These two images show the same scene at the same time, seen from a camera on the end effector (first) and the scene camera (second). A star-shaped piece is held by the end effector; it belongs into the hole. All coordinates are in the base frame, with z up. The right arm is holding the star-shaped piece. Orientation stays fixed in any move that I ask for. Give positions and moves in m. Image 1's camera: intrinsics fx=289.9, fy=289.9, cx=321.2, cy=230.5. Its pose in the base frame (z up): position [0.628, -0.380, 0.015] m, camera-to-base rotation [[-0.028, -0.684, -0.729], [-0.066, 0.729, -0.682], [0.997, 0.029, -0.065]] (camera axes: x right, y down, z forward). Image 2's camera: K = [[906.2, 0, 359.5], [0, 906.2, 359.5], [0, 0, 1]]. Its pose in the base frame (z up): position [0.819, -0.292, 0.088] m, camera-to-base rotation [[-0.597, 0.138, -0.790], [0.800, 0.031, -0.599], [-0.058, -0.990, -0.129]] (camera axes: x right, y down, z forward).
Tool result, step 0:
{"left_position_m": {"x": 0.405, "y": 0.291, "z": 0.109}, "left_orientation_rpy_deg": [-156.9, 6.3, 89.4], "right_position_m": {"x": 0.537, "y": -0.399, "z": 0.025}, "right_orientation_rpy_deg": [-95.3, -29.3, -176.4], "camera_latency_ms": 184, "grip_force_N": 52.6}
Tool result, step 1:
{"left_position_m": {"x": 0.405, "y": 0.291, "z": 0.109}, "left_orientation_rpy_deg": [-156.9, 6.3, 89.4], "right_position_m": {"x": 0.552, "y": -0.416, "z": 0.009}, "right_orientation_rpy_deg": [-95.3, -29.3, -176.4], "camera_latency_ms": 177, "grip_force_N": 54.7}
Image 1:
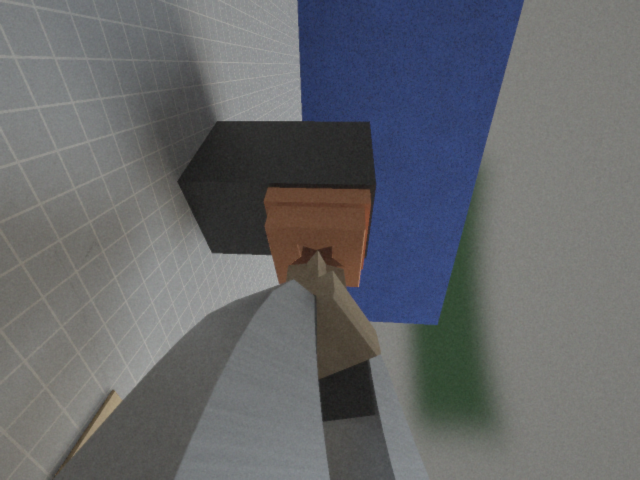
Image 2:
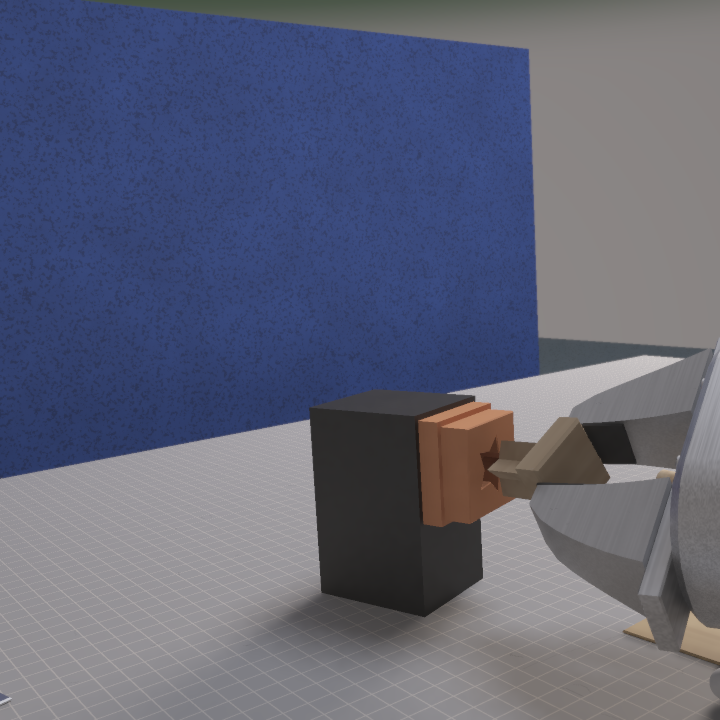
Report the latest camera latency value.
177 ms
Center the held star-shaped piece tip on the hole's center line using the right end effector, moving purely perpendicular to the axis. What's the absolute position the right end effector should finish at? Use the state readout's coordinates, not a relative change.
{"x": 0.552, "y": -0.416, "z": 0.009}
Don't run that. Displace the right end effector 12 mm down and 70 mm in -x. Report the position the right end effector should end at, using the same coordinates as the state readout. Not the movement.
{"x": 0.482, "y": -0.416, "z": -0.003}
